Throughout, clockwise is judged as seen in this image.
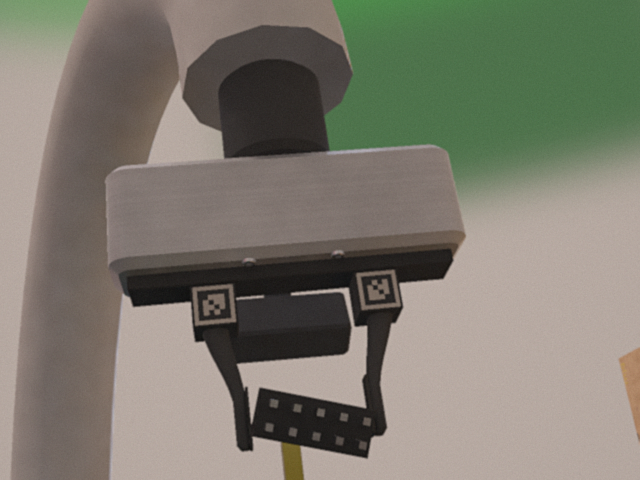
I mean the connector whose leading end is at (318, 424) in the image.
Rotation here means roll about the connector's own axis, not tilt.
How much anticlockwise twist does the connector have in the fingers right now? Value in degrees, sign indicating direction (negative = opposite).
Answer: -17
